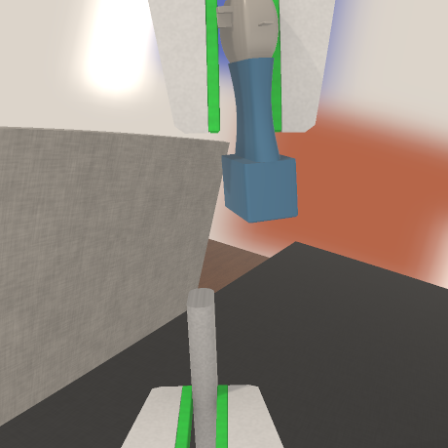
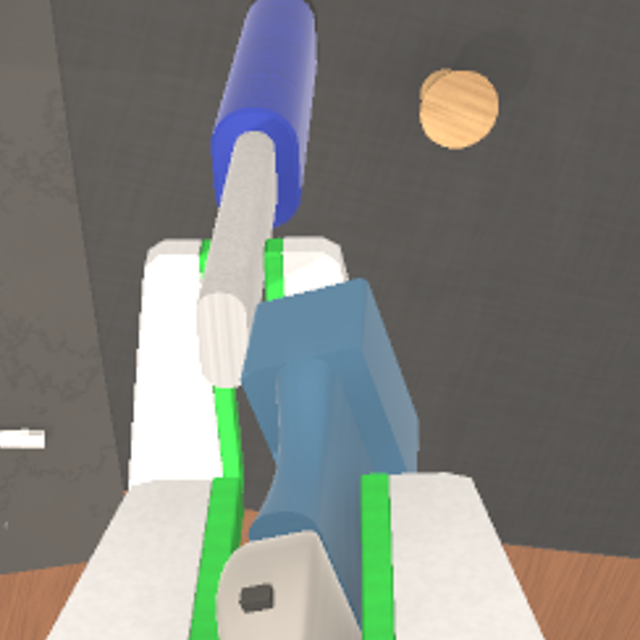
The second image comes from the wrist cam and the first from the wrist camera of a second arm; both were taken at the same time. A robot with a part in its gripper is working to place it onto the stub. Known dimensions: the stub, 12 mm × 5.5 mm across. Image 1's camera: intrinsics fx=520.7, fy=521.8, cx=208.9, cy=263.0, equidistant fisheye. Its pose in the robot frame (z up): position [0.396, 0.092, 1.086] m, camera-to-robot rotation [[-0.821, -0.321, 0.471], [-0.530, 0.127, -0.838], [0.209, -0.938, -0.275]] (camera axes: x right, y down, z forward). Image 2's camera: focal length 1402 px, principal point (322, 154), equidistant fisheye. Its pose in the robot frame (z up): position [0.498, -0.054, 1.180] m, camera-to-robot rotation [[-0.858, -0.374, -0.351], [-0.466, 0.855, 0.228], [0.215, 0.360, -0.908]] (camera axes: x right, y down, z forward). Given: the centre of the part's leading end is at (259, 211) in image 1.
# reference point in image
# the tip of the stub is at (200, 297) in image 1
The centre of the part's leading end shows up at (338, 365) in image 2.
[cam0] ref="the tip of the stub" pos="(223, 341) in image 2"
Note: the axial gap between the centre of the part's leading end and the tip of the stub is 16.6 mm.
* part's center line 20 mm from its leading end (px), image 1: (253, 118)
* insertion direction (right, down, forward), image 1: [0.04, 0.96, 0.28]
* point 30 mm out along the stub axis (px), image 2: (190, 510)
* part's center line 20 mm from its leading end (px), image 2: (323, 499)
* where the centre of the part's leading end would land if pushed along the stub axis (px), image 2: (342, 282)
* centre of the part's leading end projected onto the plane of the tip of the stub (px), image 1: (260, 284)
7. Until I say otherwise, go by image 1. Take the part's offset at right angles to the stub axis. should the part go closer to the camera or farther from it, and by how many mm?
closer to the camera, 6.9 mm
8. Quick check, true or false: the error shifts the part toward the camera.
False
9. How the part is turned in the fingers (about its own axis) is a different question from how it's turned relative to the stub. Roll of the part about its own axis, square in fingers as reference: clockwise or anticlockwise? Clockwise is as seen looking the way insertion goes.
anticlockwise
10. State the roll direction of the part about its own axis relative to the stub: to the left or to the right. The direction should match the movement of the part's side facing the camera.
right
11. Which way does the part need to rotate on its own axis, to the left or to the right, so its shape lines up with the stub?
left
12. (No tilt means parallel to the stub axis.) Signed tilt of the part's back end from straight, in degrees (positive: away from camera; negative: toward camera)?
-2°
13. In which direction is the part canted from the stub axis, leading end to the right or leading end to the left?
right
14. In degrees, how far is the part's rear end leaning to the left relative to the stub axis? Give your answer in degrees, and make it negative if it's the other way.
2
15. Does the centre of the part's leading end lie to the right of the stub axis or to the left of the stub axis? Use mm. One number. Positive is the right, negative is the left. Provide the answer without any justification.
13.1
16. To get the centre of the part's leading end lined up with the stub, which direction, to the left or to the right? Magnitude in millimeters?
13.1 mm left
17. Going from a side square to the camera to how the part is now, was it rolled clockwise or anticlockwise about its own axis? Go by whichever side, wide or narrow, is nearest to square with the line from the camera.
anticlockwise
